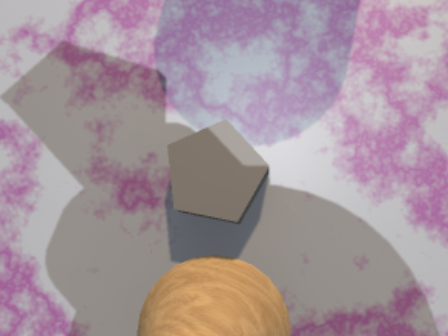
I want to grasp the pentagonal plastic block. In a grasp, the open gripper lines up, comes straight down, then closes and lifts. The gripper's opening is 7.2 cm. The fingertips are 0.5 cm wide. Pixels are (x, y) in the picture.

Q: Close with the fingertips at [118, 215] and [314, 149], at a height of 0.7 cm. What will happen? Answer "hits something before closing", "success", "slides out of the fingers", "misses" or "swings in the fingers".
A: success
